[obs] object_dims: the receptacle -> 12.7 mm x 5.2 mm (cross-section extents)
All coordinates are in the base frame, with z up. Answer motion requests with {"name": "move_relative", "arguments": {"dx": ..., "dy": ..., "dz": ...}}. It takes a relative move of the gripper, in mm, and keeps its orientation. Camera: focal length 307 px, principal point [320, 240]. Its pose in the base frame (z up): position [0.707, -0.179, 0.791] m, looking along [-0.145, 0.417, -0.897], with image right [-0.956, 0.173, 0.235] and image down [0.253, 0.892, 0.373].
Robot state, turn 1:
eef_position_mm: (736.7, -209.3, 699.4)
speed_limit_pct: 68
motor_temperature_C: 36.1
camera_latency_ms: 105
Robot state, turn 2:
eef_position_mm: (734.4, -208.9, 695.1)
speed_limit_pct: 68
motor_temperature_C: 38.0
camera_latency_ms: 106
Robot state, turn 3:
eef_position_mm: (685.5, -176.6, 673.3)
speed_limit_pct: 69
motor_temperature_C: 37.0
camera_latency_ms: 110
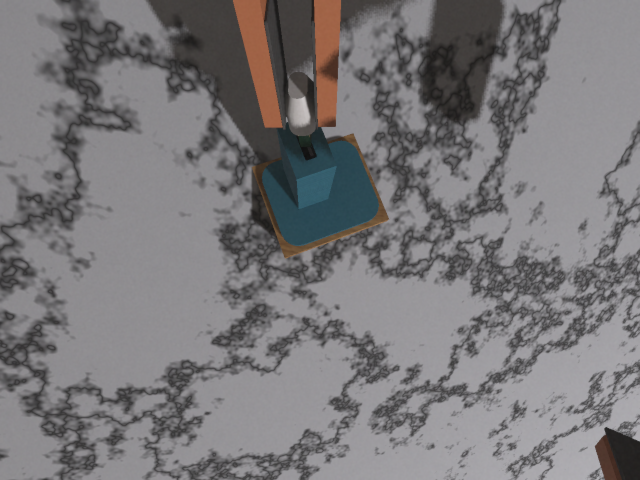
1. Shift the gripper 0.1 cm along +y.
{"name": "move_relative", "arguments": {"dx": 0.0, "dy": 1.0, "dz": 0.0}}

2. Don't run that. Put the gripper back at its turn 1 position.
{"name": "move_relative", "arguments": {"dx": 51.2, "dy": -32.7, "dz": 26.1}}

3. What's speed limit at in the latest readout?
69%

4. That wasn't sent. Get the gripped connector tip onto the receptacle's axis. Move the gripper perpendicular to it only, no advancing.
{"name": "move_relative", "arguments": {"dx": 0.9, "dy": 2.9, "dz": 1.8}}
